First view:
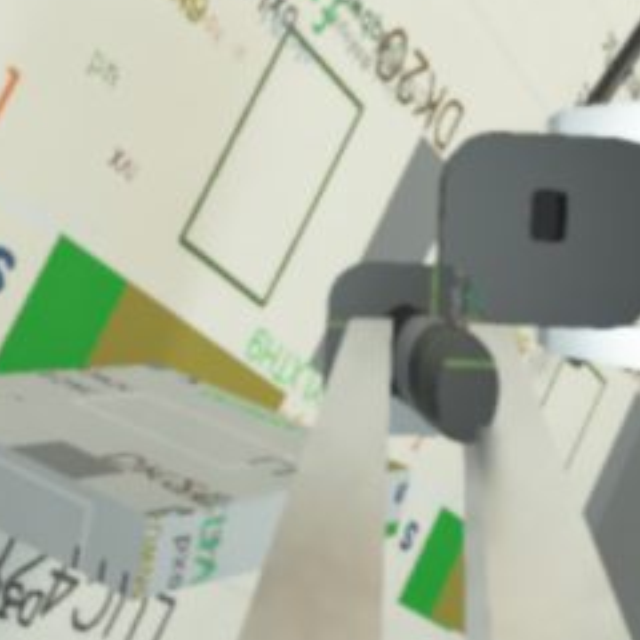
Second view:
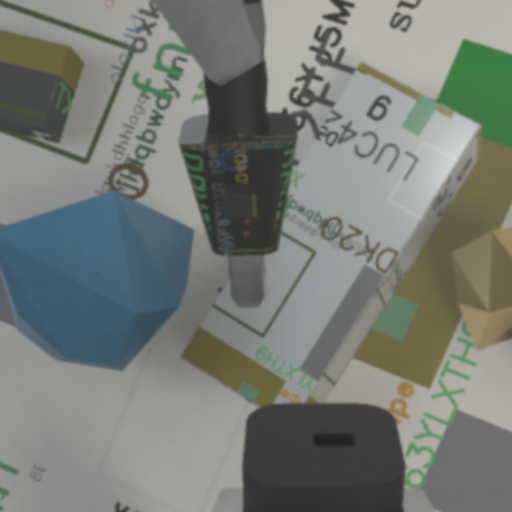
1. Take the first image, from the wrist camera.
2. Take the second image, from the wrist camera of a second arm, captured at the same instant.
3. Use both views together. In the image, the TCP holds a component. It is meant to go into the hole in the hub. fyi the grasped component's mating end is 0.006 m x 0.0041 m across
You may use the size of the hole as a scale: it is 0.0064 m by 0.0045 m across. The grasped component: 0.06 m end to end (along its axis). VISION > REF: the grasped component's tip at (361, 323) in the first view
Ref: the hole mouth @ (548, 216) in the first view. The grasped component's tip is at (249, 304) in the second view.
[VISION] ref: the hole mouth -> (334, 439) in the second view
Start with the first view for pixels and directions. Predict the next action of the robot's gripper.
Swing the component's tail end 9.1° left, pivoting on its tip. Move the component 23.4 mm right and 12.7 mm up in the image. Then guide it straight in.
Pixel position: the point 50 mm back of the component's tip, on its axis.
(444, 376)
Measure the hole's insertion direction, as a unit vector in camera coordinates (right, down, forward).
[0.02, -0.06, 1.00]
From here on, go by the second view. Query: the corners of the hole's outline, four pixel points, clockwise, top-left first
(313, 432), (353, 432), (355, 446), (314, 446)
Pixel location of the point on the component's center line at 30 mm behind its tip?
(238, 120)
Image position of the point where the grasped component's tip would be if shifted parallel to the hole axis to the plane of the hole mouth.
(251, 380)
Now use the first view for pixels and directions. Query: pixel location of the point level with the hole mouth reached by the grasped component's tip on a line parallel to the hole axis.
(363, 316)
